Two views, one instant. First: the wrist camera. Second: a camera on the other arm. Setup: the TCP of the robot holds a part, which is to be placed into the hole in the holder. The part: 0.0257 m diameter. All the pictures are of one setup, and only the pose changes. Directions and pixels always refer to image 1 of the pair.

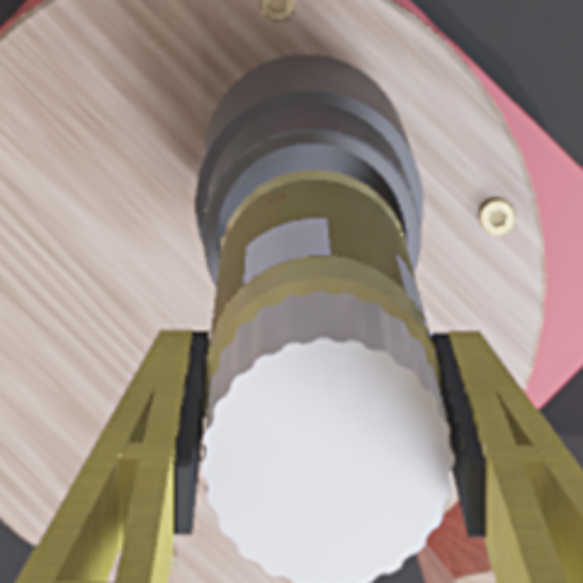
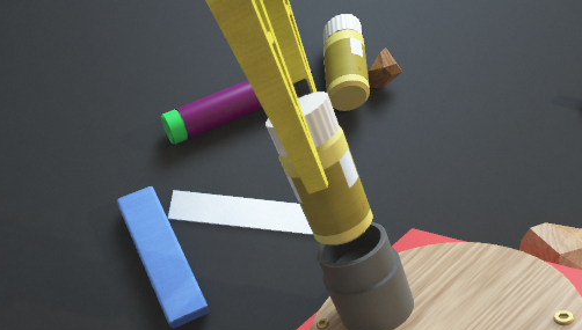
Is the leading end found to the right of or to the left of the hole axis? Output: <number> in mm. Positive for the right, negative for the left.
0.0
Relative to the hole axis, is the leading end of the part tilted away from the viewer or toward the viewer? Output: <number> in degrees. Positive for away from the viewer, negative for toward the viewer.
0
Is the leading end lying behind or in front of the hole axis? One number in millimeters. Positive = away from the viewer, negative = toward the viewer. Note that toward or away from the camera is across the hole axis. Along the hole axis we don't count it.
0.0
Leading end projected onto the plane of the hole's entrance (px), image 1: [311, 238]
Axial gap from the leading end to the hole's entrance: 7.8 mm

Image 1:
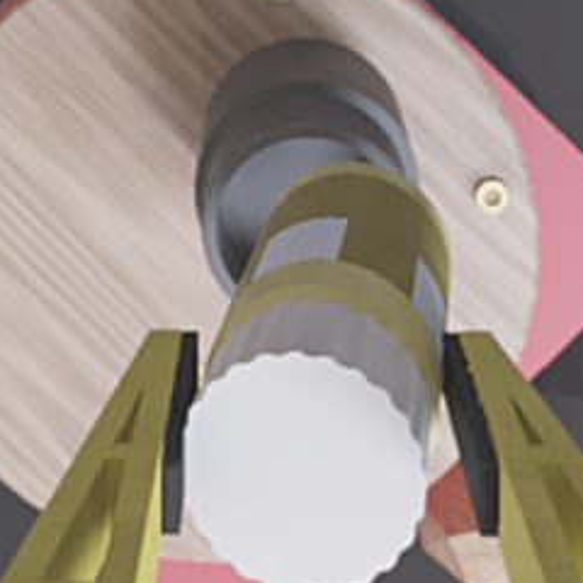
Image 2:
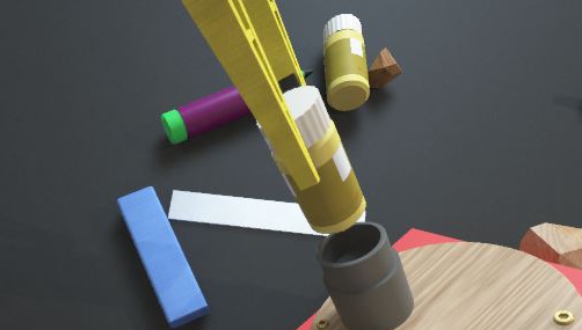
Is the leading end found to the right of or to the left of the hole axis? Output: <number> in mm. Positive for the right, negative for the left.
6.7
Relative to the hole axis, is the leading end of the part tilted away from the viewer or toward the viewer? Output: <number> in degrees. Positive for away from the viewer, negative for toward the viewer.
1
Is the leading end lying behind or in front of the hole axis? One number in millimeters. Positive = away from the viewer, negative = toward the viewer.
-1.2
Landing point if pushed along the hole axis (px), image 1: [353, 217]
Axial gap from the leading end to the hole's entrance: 11.2 mm
